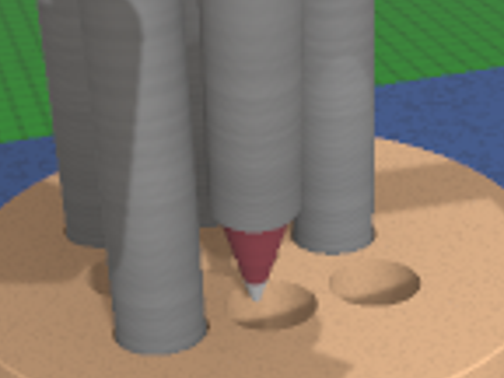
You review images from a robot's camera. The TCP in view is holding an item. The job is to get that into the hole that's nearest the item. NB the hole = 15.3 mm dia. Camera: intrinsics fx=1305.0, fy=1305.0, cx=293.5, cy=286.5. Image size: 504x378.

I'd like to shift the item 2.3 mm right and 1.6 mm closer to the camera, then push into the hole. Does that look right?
No. Tilt the item's back end 12° farther from the camera, pivoting on its leading end. Then make that move, and push it straight in.
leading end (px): (256, 298)
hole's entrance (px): (270, 304)
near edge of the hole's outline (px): (271, 330)
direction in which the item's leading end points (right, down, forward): [-0.01, 0.73, 0.68]
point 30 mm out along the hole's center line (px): (263, 134)
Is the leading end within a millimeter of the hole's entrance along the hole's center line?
yes
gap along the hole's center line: 0.3 mm
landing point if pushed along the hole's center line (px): (256, 300)
